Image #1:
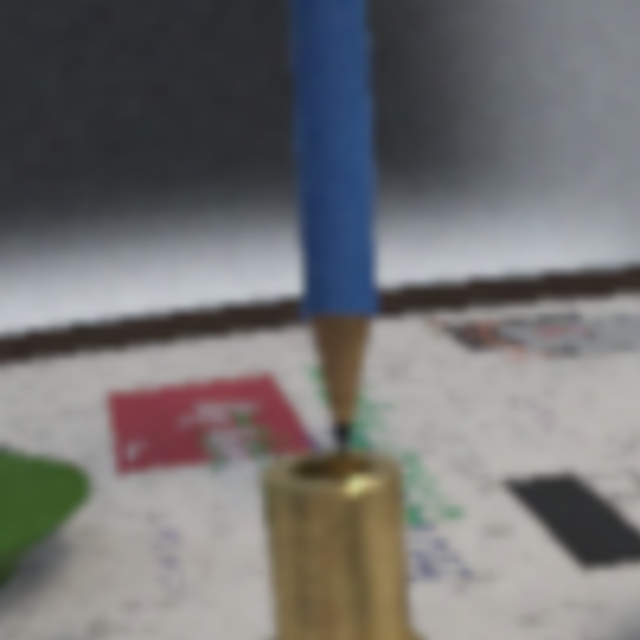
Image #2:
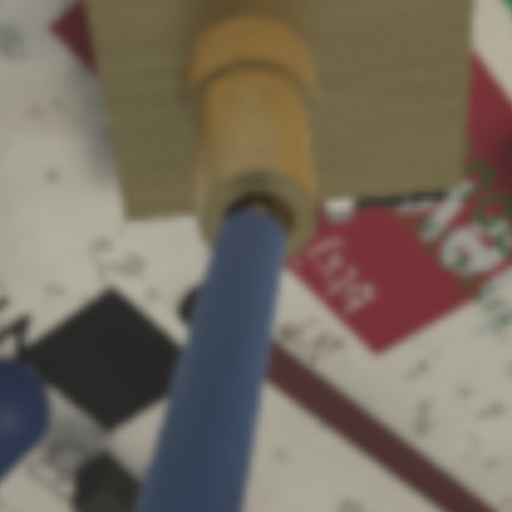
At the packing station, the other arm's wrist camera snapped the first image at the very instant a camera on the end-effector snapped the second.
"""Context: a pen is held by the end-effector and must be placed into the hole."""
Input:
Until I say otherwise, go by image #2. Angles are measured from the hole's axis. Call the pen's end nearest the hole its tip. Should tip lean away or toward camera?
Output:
toward
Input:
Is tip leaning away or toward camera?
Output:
away
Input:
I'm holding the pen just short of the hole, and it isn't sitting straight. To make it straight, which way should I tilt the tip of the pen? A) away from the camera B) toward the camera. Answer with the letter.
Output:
B
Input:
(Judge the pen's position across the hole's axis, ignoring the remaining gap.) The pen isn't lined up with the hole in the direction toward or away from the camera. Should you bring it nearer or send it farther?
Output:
Farther
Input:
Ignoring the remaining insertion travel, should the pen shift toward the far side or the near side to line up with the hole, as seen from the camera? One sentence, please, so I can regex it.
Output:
It should shift toward the far side.
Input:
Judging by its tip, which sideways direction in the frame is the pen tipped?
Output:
Right
